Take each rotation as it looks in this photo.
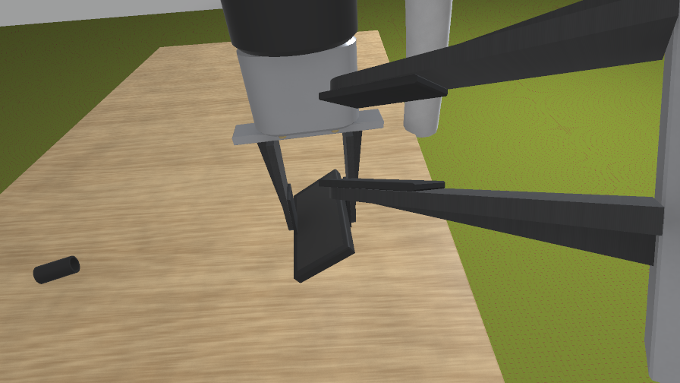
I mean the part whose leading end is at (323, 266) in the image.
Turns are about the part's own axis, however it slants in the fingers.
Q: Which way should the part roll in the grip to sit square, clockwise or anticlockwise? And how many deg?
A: clockwise, 31°
